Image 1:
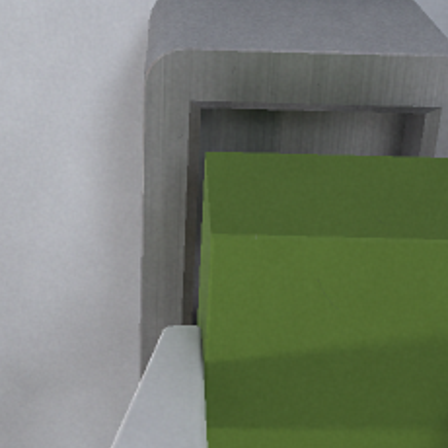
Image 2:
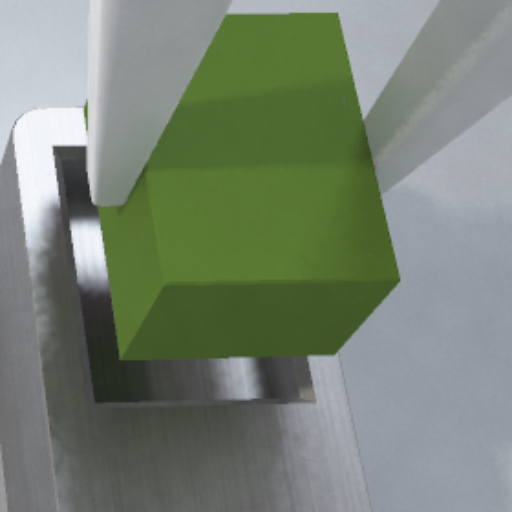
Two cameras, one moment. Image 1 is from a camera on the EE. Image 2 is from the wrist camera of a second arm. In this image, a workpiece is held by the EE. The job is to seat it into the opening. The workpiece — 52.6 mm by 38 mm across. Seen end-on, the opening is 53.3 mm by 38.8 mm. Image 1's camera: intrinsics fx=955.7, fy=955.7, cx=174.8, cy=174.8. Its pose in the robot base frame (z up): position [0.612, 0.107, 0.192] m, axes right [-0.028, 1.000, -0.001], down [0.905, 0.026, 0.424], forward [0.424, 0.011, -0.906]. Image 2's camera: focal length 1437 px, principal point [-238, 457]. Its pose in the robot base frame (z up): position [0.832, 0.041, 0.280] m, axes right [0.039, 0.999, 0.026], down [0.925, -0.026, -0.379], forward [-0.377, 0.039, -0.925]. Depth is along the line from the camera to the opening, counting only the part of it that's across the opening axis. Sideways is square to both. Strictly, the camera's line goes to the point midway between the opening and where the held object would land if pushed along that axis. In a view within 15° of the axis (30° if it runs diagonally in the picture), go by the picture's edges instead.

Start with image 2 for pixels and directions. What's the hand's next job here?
It's lined up and straight, so push it straight in.

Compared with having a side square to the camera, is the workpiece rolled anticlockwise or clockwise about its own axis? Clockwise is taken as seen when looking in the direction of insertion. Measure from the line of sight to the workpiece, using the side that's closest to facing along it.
anticlockwise
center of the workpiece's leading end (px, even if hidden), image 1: [311, 296]
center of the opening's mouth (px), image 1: [301, 251]
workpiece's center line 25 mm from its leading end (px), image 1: [334, 390]
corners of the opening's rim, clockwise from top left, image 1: [201, 112], [428, 118], [390, 373], [190, 369]
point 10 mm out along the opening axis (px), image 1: [308, 280]
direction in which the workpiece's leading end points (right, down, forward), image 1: [0.00, -0.42, 0.91]
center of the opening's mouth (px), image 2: [179, 269]
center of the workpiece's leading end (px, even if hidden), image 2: [203, 229]
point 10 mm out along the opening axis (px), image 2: [195, 242]
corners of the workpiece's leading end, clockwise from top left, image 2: [85, 112], [279, 109], [330, 354], [121, 359]
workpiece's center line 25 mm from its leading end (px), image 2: [250, 150]
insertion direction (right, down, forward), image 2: [-0.03, 0.38, 0.93]
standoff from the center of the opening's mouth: 15.0 mm
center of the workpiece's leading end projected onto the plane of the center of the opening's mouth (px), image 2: [179, 270]
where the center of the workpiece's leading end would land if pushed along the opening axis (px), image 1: [301, 252]
